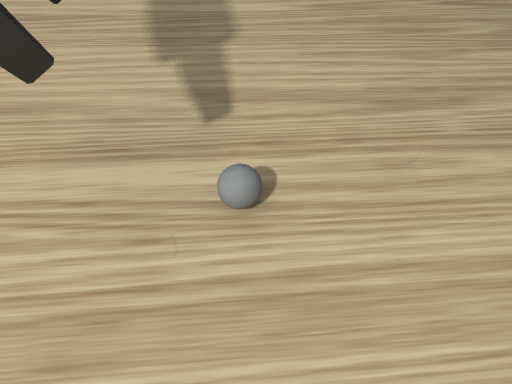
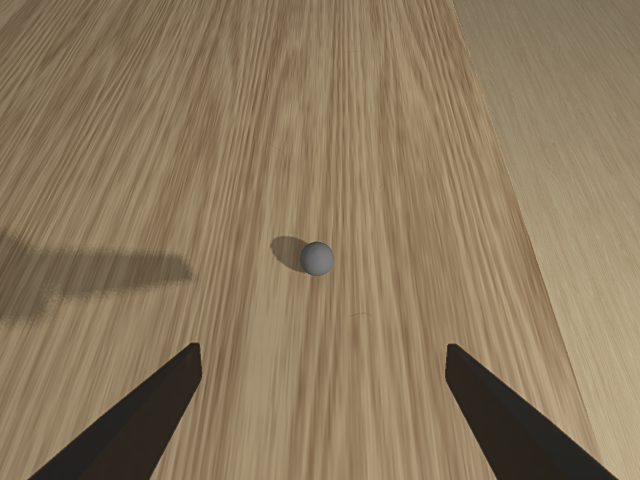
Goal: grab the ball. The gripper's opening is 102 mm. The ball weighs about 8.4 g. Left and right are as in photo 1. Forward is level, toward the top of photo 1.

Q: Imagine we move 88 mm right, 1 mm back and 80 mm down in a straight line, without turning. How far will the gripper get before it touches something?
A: All the way
